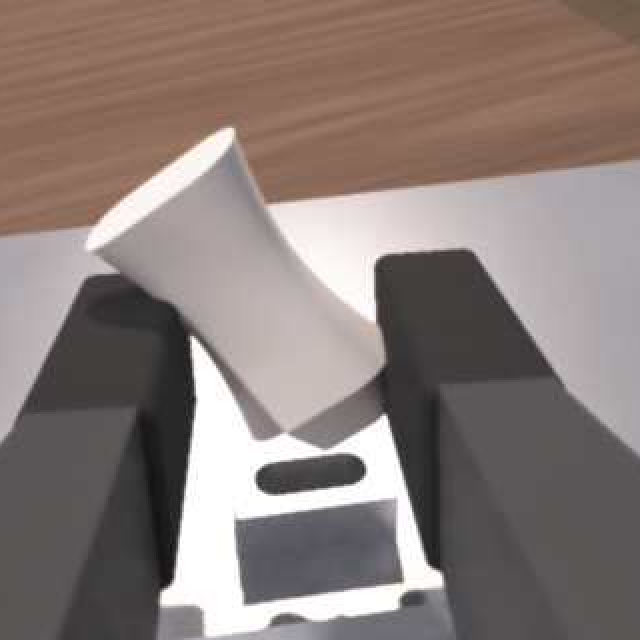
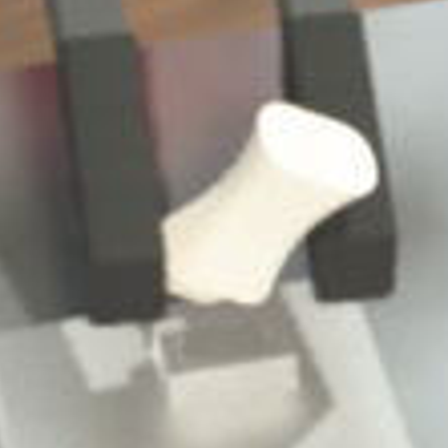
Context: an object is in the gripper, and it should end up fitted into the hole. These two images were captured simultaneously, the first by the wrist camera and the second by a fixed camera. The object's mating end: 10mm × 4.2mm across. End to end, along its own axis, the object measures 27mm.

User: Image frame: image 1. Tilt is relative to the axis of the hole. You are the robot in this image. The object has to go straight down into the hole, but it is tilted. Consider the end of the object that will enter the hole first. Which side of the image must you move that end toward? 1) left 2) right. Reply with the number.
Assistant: 1
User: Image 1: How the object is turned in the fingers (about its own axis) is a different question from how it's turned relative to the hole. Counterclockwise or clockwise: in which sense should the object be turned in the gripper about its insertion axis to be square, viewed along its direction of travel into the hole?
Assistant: Counterclockwise
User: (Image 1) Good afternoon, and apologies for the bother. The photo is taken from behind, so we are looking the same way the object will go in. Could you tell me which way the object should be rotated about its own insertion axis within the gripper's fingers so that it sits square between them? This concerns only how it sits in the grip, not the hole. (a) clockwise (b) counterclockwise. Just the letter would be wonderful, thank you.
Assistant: b
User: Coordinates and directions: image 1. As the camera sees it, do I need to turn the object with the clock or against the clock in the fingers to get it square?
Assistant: against
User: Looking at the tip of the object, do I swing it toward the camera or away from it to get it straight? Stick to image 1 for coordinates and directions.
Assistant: Away
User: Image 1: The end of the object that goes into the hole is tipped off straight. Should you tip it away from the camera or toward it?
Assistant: away
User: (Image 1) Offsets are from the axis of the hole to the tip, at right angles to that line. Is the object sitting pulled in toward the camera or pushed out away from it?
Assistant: Pulled in toward the camera, 1.6 mm.
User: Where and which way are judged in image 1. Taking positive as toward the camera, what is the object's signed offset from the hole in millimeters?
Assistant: +1.6 mm
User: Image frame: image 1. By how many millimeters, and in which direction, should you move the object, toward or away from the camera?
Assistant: 1.6 mm away from the camera
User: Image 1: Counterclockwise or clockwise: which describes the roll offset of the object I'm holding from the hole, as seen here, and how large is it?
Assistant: Clockwise, 6°.
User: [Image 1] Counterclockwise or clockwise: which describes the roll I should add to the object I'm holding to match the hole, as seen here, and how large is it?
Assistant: Counterclockwise, 6°.
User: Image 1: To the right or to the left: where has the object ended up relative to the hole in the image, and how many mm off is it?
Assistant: To the right, 4.0 mm
